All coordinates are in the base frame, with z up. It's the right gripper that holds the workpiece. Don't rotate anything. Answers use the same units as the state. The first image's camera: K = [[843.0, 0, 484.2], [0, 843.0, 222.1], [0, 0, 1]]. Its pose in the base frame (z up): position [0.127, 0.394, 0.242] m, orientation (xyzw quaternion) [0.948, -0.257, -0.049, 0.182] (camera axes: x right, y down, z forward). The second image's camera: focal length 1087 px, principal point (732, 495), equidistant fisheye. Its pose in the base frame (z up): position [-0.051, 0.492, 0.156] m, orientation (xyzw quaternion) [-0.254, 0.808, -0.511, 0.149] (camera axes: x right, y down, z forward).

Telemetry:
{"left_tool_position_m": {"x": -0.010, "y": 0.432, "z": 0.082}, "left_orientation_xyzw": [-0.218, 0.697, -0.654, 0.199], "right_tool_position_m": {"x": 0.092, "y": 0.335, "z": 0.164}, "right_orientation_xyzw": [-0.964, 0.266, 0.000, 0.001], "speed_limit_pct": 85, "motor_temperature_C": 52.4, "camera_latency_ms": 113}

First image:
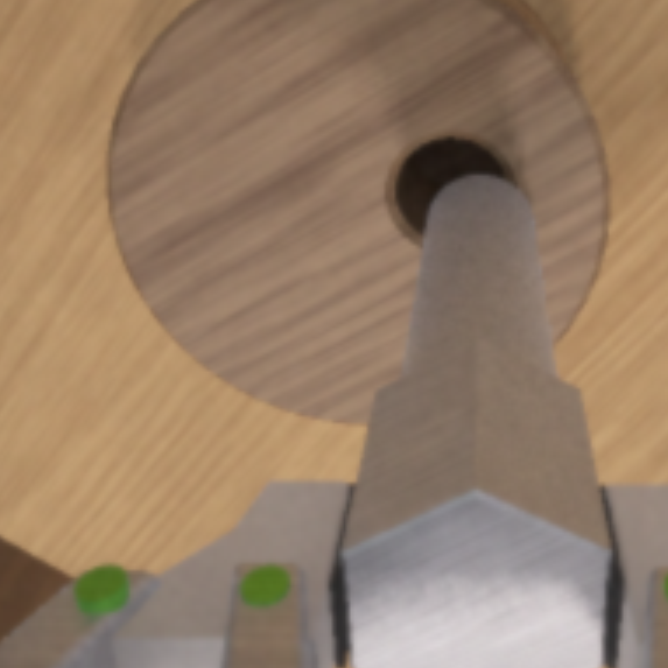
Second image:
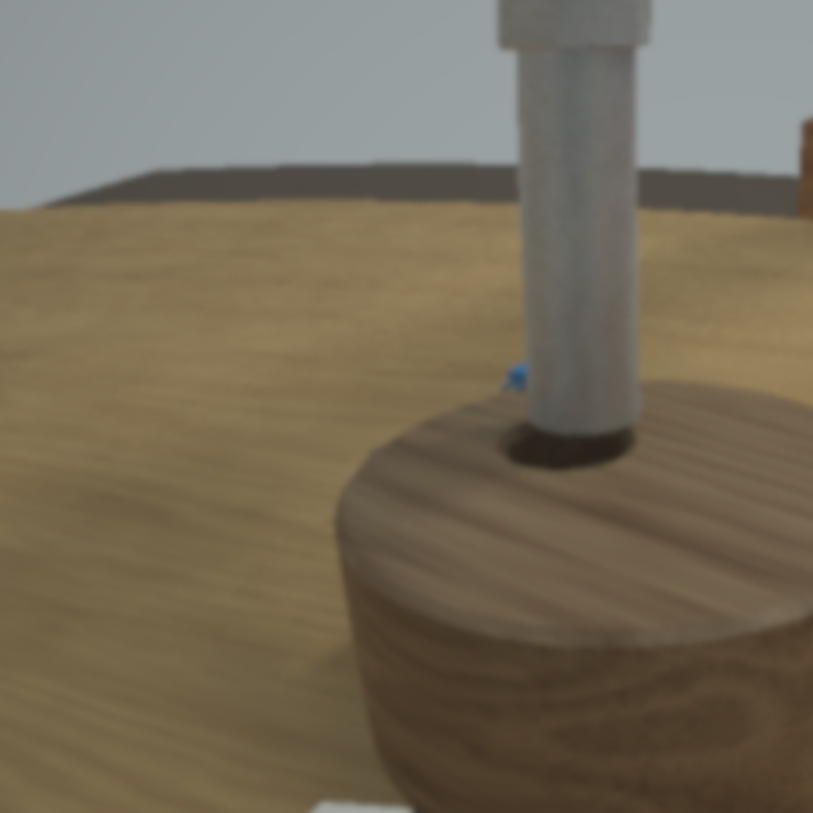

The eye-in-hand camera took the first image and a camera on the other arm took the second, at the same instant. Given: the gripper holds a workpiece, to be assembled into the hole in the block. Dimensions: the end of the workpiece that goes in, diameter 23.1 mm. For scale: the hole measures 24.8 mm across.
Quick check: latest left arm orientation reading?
[-0.218, 0.697, -0.654, 0.199]
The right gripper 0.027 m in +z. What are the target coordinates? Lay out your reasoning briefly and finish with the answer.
Now at {"x": 0.092, "y": 0.335, "z": 0.164}
Move by {"x": 0.000, "y": 0.000, "z": 0.027}
x: 0.092 + 0.000 = 0.092
y: 0.335 + 0.000 = 0.335
z: 0.164 + 0.027 = 0.191
=> {"x": 0.092, "y": 0.335, "z": 0.191}
